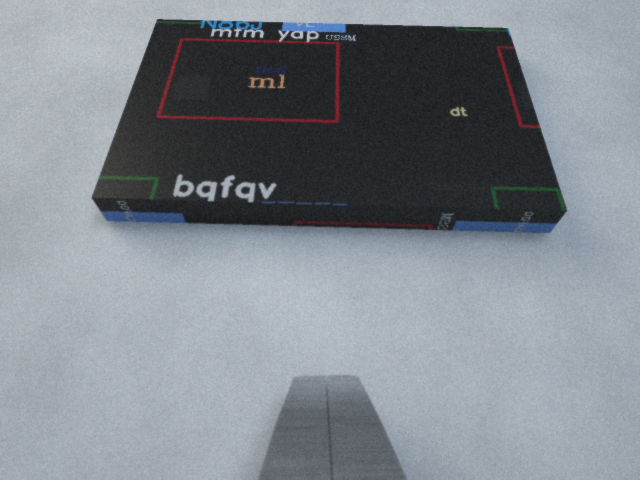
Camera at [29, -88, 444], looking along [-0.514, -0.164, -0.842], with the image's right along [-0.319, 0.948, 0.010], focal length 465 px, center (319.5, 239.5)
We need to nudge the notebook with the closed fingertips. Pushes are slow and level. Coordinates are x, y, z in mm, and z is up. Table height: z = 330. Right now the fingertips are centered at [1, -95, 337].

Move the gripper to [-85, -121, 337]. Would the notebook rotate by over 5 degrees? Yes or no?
No
